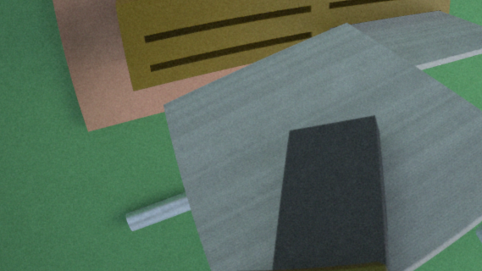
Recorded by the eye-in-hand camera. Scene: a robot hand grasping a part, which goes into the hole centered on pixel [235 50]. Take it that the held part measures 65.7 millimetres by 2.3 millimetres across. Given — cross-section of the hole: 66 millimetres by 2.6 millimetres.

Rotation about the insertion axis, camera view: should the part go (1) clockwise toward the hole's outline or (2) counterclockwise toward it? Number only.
1
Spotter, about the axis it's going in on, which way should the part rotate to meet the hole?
Clockwise
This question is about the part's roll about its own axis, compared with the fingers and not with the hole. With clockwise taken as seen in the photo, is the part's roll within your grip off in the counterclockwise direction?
No
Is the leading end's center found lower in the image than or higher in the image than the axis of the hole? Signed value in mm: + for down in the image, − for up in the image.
-4.0
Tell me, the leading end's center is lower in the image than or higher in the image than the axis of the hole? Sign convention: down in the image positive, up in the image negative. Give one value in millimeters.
-4.0
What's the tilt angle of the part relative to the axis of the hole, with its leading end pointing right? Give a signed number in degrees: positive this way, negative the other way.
2
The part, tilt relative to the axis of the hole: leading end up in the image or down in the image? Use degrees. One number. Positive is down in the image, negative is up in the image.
-4
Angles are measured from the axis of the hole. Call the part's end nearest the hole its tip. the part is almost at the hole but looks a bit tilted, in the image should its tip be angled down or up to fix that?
its tip should be angled down.
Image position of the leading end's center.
(258, 63)
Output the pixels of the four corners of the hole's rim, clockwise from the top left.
(150, 65), (311, 31), (311, 37), (151, 72)
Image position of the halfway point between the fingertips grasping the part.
(340, 144)
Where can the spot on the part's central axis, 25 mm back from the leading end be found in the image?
(289, 101)
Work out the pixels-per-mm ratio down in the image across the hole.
2.5
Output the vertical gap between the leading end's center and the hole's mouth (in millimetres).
27.0
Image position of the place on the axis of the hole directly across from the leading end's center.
(258, 75)
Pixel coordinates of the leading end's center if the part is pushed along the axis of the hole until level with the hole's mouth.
(234, 40)
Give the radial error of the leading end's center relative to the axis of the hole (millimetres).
4.0
